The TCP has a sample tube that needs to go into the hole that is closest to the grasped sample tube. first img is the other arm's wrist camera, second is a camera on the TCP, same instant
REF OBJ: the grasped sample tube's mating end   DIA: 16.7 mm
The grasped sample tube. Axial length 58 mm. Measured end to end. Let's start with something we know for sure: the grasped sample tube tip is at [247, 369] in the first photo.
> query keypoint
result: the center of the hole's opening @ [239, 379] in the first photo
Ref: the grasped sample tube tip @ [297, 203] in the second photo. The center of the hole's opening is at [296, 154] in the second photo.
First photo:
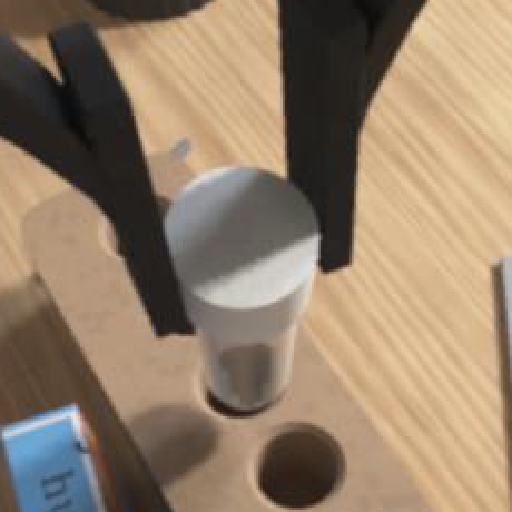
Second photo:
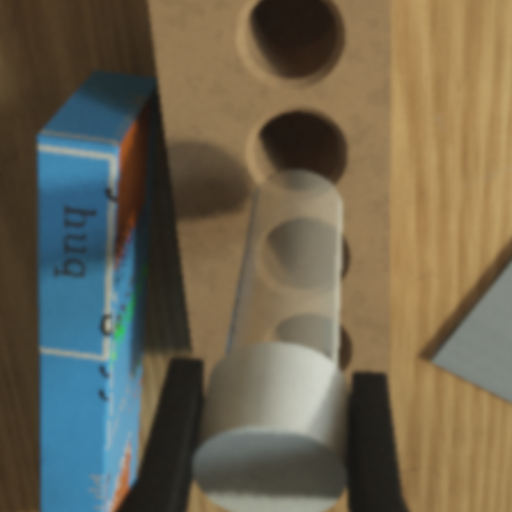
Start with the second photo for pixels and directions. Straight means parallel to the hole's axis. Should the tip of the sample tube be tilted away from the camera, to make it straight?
Yes
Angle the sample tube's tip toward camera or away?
away
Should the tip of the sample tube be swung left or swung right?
It should be swung left.
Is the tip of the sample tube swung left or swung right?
It's swung right.
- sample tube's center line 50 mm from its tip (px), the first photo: [242, 263]
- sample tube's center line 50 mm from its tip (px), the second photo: [274, 422]
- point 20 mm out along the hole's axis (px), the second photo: [294, 198]
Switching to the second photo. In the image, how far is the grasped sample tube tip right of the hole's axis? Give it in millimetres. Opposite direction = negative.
0.6
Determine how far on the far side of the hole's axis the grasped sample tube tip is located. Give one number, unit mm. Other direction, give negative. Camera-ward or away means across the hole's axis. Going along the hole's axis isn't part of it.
4.9
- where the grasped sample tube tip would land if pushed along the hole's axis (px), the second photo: [298, 177]
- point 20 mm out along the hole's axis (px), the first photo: [231, 331]
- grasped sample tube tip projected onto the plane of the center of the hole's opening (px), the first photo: [251, 396]
